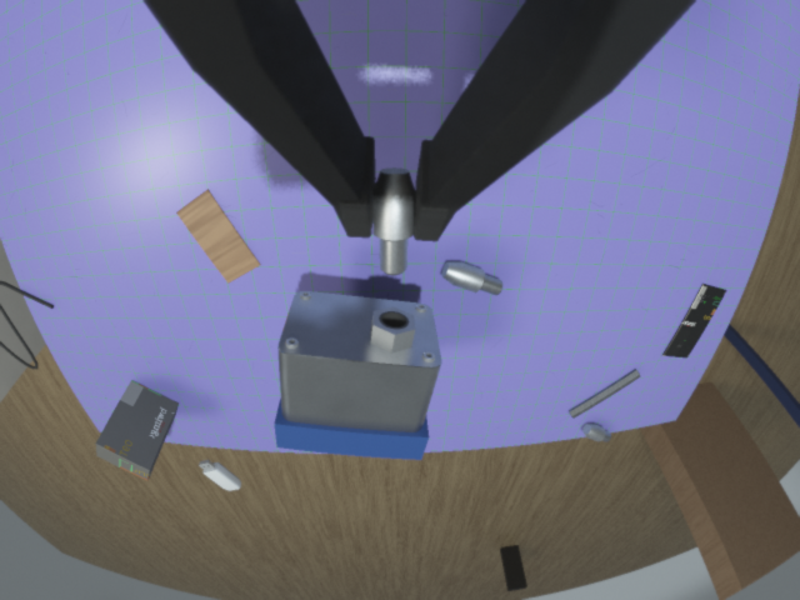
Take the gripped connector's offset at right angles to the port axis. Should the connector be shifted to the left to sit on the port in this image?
No

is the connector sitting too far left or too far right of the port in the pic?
too far left

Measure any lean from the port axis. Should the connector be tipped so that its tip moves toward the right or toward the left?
Its tip should move toward the left.

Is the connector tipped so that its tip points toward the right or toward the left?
Its tip points toward the right.

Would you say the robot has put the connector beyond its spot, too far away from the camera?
No

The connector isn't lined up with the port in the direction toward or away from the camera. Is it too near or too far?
Too near

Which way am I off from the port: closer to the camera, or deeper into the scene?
Closer to the camera.
